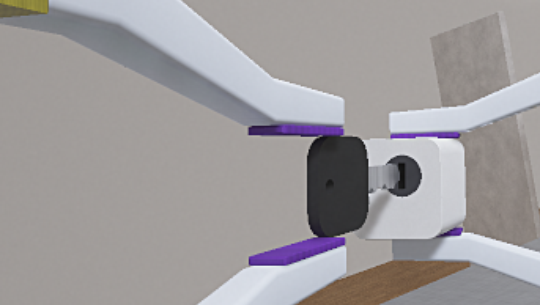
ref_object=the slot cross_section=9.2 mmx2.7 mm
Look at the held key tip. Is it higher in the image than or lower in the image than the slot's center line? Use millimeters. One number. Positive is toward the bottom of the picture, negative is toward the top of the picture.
0.0
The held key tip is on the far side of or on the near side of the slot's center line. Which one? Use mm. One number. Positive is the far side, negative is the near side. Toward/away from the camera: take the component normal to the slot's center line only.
0.0
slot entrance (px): (401, 175)
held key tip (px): (396, 176)
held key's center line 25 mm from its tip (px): (361, 181)
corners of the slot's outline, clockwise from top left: (398, 162), (405, 162), (405, 189), (398, 189)
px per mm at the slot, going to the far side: 2.7
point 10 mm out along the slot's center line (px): (389, 177)
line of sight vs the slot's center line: 24 degrees
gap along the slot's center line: 4.2 mm
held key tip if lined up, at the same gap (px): (396, 176)
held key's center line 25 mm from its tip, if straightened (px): (361, 181)
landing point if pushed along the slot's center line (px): (401, 175)
